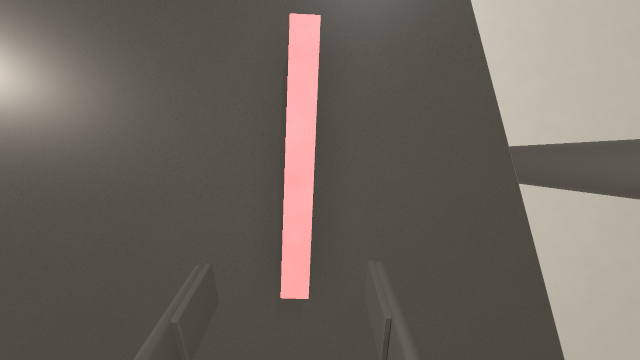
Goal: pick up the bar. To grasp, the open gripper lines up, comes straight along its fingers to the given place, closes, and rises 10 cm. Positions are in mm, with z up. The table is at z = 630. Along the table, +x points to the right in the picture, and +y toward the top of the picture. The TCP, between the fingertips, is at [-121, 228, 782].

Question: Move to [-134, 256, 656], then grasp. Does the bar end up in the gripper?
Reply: Yes

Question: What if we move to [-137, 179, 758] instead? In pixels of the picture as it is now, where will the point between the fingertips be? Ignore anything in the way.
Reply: [264, 354]

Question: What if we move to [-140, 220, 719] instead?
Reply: [270, 243]
